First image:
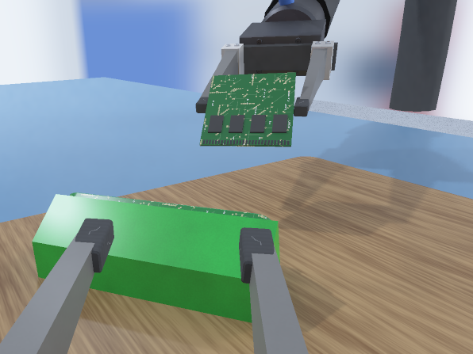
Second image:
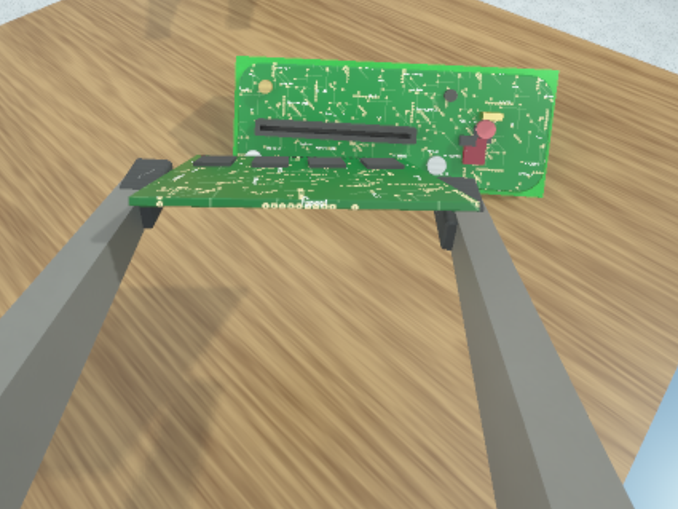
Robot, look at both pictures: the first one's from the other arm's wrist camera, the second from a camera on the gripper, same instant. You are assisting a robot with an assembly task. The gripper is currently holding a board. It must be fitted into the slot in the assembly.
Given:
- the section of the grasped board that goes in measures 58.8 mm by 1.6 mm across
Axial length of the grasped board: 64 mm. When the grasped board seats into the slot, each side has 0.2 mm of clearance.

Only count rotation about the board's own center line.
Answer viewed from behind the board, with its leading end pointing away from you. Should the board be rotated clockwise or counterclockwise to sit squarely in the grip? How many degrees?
Clockwise, 2 degrees

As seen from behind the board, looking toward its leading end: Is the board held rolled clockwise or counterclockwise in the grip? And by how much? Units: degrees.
Counterclockwise, 2 degrees

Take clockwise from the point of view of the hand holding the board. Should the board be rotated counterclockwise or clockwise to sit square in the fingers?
Clockwise

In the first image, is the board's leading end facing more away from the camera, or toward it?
Toward

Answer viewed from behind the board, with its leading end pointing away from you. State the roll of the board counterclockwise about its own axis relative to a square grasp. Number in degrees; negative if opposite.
2
